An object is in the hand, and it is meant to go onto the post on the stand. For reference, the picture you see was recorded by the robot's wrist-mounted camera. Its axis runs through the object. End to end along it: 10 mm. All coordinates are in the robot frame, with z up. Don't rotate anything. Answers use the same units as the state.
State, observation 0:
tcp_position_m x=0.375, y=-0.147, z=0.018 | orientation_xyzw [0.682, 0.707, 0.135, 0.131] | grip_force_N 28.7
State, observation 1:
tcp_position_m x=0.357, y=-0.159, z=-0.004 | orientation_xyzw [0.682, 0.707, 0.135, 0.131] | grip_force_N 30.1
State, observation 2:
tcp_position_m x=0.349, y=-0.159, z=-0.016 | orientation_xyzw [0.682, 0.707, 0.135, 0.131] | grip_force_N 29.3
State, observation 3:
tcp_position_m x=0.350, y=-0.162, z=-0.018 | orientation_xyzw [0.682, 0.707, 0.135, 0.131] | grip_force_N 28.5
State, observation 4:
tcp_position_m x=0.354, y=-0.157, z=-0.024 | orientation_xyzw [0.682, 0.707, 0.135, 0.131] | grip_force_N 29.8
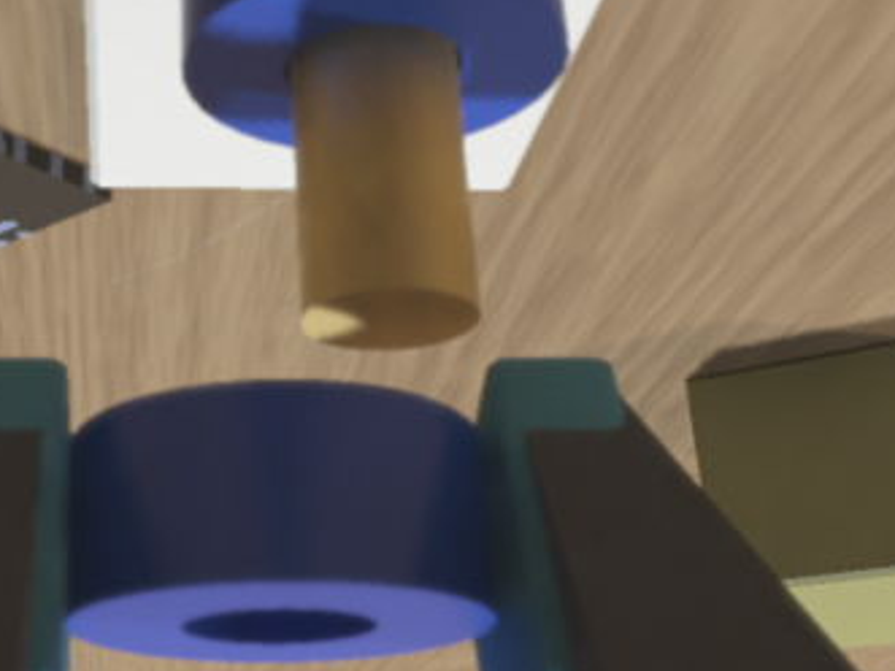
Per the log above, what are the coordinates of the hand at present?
x=0.354, y=-0.157, z=-0.024
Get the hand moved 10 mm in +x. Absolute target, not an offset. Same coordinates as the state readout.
x=0.364, y=-0.157, z=-0.024
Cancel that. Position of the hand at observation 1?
x=0.357, y=-0.159, z=-0.004
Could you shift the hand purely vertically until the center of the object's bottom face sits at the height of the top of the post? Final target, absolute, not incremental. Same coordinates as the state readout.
x=0.354, y=-0.157, z=-0.029
